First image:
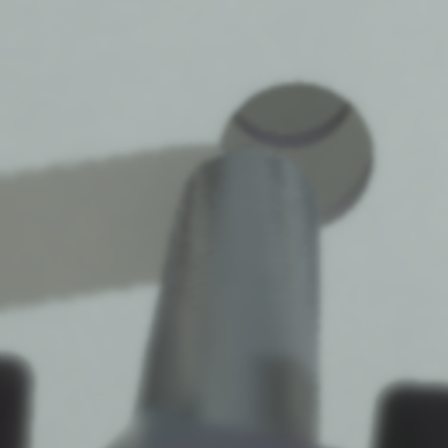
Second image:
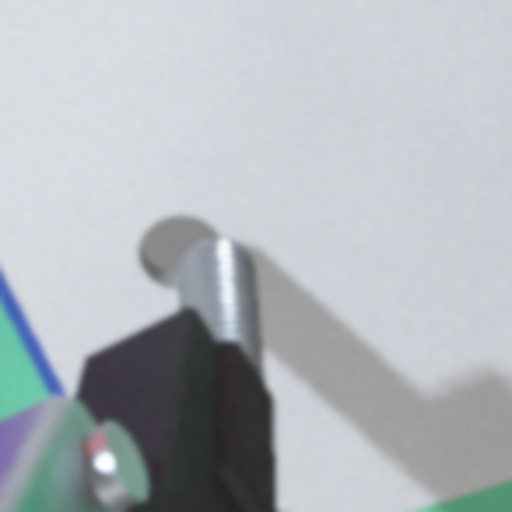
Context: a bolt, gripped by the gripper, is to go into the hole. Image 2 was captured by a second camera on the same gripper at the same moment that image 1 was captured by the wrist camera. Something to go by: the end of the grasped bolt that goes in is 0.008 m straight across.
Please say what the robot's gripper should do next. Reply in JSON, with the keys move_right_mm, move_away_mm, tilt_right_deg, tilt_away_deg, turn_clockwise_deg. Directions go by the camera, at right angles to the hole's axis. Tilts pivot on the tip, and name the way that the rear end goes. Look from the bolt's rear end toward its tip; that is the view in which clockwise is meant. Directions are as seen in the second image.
{"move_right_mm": -3.6, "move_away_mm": -0.7, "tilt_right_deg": -1, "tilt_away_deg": -2, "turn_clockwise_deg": 0}
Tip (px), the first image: (248, 212)
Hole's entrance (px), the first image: (296, 158)
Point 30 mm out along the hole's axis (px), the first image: (314, 360)
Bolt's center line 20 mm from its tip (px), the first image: (234, 345)
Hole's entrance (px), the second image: (181, 253)
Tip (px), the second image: (217, 269)
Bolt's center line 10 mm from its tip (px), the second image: (219, 325)
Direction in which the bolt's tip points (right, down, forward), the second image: [-0.01, -0.39, 0.92]
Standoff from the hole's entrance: 2.0 mm
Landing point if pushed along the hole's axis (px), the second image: (217, 259)
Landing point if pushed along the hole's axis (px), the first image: (248, 201)
